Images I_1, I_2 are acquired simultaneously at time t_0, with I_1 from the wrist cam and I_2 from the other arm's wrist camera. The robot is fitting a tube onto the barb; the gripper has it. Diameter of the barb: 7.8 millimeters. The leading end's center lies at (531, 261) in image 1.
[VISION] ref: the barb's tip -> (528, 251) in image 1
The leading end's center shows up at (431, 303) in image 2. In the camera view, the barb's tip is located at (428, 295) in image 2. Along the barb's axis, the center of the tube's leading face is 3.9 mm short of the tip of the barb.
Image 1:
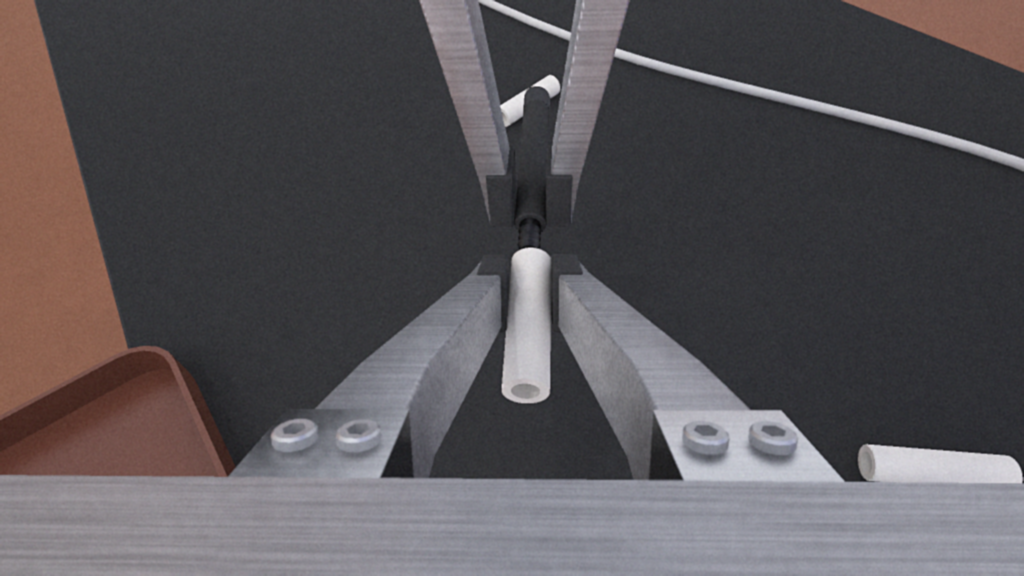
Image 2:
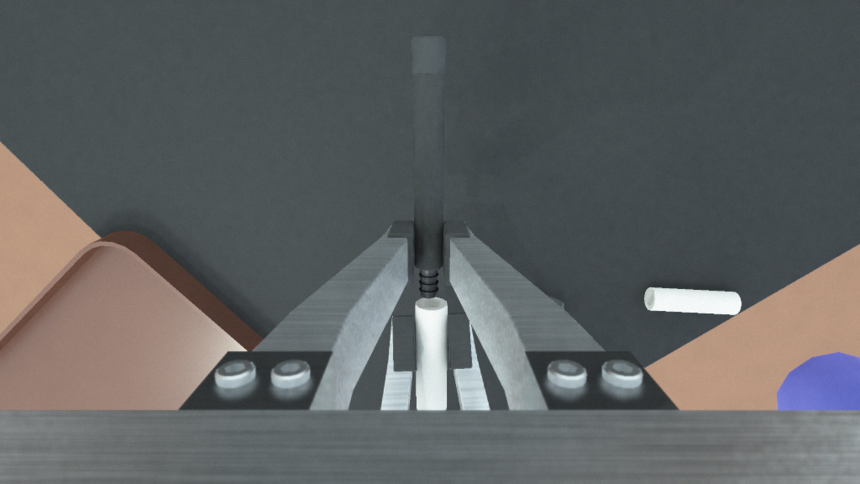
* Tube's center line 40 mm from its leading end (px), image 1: (526, 363)
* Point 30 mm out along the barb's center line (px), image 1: (525, 323)
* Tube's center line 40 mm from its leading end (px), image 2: (431, 388)
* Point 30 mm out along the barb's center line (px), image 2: (428, 360)
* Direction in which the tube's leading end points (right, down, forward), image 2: [0.00, -0.95, -0.30]
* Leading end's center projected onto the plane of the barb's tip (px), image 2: (431, 294)
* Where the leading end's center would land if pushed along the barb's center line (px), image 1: (531, 253)
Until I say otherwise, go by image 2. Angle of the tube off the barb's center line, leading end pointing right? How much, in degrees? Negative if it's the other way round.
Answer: -0.1
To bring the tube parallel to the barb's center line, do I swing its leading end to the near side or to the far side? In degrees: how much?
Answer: Near side, 0.5°
